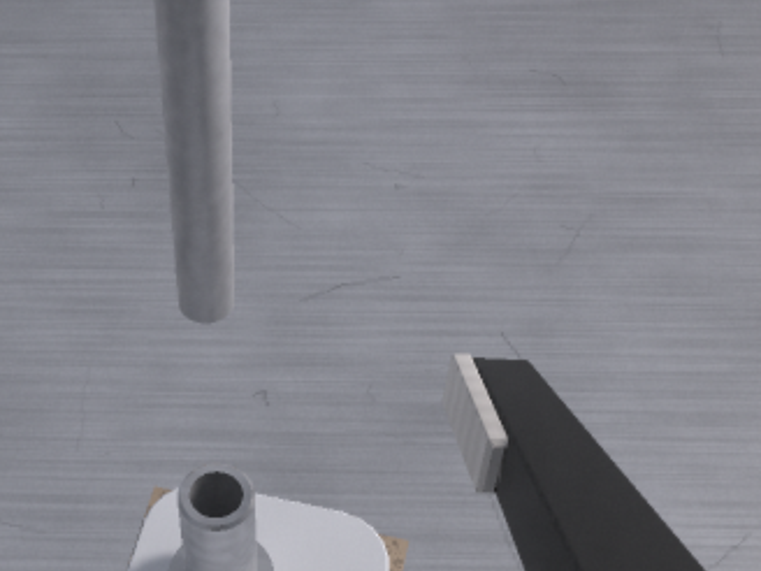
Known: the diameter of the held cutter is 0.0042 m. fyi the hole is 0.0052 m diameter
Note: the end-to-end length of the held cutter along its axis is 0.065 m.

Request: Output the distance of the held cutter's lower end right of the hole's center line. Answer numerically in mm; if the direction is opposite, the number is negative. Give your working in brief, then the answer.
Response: Bottom at (206, 304), hole at (216, 494)
Gap along the axis ≈ 29.8 mm
Pushed straight in, it lands at (218, 504)
Its miss has a component of 1.2 px right
Scale that way ≈ 10.38 px/mm
Offset = 1.2 / 10.38 = 0.1 mm
Answer: 0.1

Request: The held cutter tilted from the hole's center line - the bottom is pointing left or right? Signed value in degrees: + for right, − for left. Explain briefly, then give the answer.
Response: Bottom at (206, 304)
20 mm back along its center line: (196, 94)
If it were straight, that would be at (194, 93)
The difference has a component of 1.4 px right
At about 16.42 px/mm, that's 1.4 / 16.42 = 0.1 mm
Its tail end leans asin(0.1 / 20) = 0° that way
Answer: 0

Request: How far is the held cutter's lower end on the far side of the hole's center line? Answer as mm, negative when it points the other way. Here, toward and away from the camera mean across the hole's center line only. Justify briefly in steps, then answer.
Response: Bottom at (206, 304), hole at (216, 494)
Gap along the axis ≈ 29.8 mm
Pushed straight in, it lands at (218, 504)
Its miss has a component of 10.1 px closer to the camera
Scale that way ≈ 8.94 px/mm
Offset = 10.1 / 8.94 = 1.1 mm
Answer: -1.1
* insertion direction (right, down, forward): [0.03, 0.52, 0.85]
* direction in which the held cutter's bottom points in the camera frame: [0.03, 0.52, 0.85]
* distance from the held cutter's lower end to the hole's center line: 1.1 mm
